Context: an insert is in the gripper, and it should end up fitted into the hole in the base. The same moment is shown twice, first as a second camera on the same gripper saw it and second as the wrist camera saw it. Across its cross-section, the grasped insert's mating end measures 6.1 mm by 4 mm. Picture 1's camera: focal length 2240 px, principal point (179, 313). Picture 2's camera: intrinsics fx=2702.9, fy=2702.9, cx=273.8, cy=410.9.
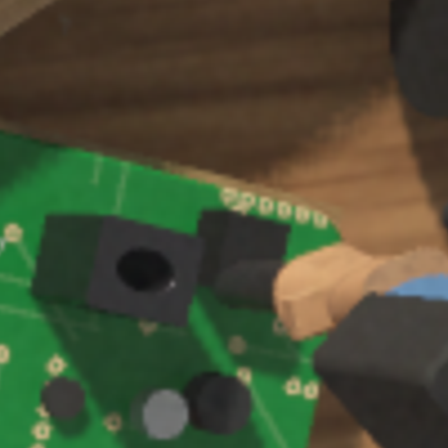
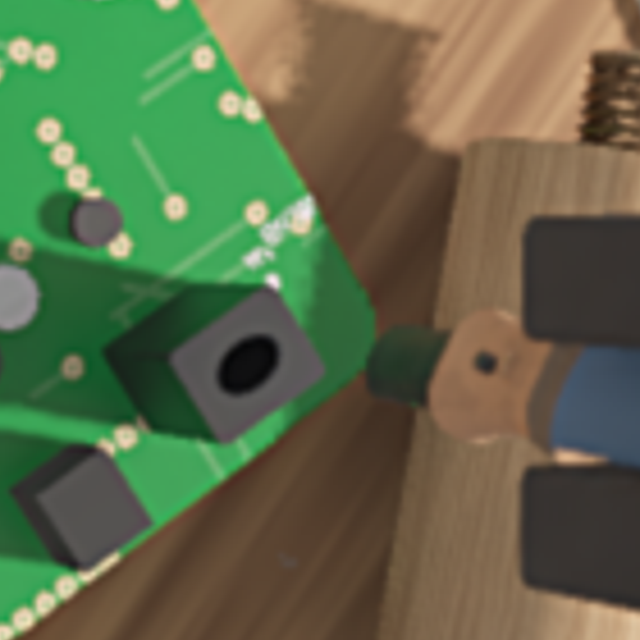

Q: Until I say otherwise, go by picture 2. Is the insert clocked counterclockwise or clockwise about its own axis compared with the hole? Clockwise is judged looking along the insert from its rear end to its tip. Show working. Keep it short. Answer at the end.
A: Across its tip, its midline runs from (373, 397) to (406, 325)
Matched to the hole, that would run from (359, 383) to (420, 339)
So it's rolled about 30° counterclockwise
=> counterclockwise
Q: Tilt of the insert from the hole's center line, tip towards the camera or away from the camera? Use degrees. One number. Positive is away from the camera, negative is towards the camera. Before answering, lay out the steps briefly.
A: If it were straight, the insert would be seen about 28° from end-on
It's seen about 27° from end-on
Its rear end leans 28 - 27 = 1° towards the camera, so its tip points away from the camera
=> 1
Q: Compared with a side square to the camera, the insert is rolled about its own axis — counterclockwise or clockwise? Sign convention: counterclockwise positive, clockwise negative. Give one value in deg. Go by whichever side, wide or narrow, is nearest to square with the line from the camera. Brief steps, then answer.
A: Across its tip, its midline runs from (373, 397) to (406, 325)
Square to the camera, that would run from (383, 400) to (396, 322)
So it's rolled about 17° clockwise
=> -17
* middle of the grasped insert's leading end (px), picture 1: (240, 284)
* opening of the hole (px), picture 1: (146, 271)
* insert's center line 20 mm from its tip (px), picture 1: (356, 293)
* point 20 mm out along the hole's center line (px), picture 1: (235, 279)
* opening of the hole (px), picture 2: (249, 364)
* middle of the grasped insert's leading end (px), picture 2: (390, 361)
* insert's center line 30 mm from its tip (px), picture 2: (594, 394)
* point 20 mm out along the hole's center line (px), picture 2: (357, 375)
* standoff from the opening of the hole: 24.0 mm
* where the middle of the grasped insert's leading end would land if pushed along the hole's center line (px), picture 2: (257, 350)
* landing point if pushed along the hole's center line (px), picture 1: (133, 274)
